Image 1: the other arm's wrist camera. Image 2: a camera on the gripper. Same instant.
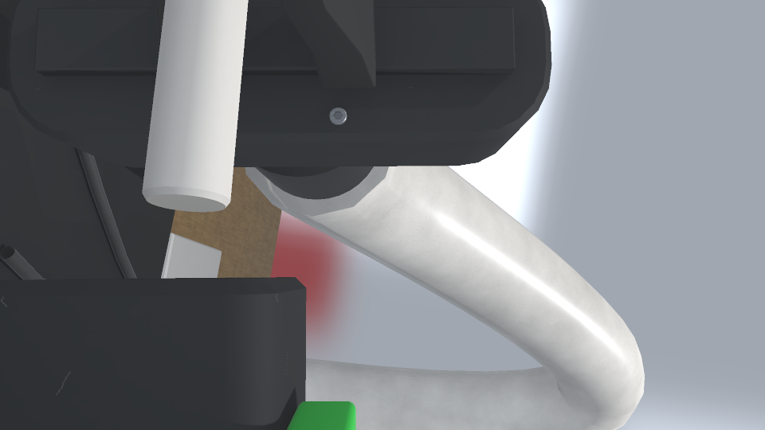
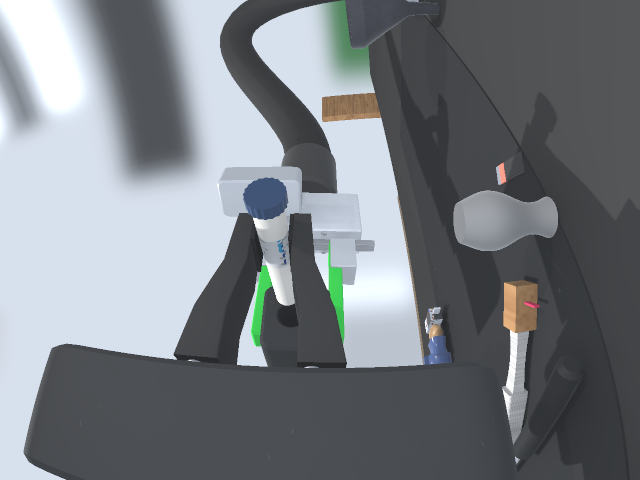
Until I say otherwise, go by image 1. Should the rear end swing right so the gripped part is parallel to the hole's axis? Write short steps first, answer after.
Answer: Leading end at (186, 203)
30 mm back along its center line: (204, 29)
If it were straight, that would be at (191, 19)
The difference has a component of 14.0 px right
At about 6.41 px/mm, that's 14.0 / 6.41 = 2.2 mm
Its rear end leans asin(2.2 / 30) = 4° that way, so its leading end points left
Answer: no
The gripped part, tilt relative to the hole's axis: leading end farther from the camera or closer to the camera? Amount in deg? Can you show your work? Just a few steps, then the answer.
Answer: Leading end at (186, 203)
30 mm back along its center line: (204, 29)
If it were straight, that would be at (191, 19)
The difference has a component of 7.1 px farther from the camera
At about 2.44 px/mm, that's 7.1 / 2.44 = 2.9 mm
Its rear end leans asin(2.9 / 30) = 6° that way, so its leading end points closer to the camera
Answer: closer, 6 degrees
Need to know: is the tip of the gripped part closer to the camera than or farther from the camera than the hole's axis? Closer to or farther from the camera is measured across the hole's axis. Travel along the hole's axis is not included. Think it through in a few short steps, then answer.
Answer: Image 1: leading end at (186, 203), hole at (185, 278)
Image 2: leading end at (287, 295), hole at (291, 314)
Let g be the gap along the axis, d the offset away from image 1's camera, and s the offset to the right in image 1
s ≈ -0.1 mm
In image 1 it looks 11.6 mm out along the axis: 1.0 g = 11.6
In image 2 it looks 10.8 mm out along the axis: 0.49 g - 0.86 d - 0.15 s = 10.8
Solving: g = 11.6 mm, d = -5.9 mm
Answer: closer
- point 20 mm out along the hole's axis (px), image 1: (188, 158)
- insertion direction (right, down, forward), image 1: [0.01, 0.99, -0.10]
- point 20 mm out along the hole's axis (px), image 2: (289, 296)
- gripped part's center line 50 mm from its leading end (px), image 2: (276, 248)
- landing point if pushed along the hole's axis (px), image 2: (289, 306)
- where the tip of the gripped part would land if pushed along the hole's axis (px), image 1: (184, 278)
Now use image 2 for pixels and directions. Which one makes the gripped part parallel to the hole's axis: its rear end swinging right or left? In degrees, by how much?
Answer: right, 3 degrees
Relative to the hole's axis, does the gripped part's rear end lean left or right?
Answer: left
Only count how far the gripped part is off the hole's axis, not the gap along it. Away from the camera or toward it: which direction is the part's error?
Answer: Away from the camera.
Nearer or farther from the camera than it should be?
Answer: farther
